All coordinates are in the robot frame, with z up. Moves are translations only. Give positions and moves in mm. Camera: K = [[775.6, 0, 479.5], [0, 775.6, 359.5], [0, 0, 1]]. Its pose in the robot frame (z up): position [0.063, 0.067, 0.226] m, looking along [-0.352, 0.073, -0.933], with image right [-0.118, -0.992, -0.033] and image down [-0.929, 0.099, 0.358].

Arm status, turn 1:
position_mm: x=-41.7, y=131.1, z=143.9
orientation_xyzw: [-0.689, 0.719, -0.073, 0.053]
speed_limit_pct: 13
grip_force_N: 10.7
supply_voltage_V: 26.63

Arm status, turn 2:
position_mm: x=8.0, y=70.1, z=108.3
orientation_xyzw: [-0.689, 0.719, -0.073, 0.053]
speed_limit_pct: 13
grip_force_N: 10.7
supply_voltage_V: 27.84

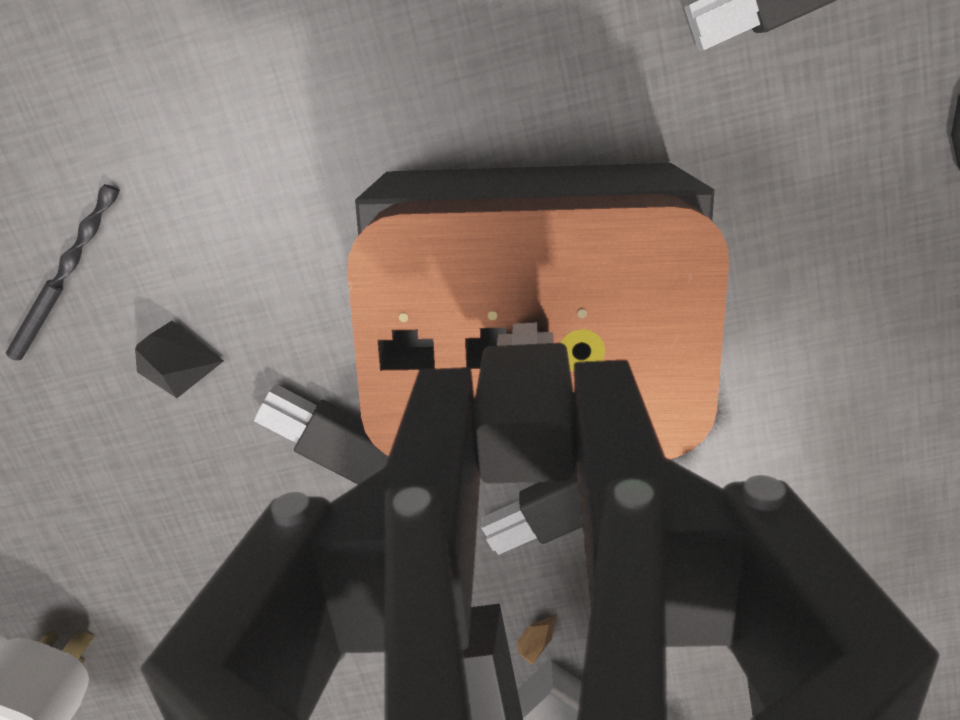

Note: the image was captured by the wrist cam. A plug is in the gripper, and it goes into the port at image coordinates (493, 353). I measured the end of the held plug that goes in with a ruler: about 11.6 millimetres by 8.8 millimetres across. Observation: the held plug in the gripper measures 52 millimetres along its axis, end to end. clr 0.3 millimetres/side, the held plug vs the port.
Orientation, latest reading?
[-0.689, 0.719, -0.073, 0.053]
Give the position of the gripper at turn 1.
x=-41.7, y=131.1, z=143.9
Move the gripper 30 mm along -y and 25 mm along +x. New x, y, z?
x=33.0, y=40.1, z=108.3
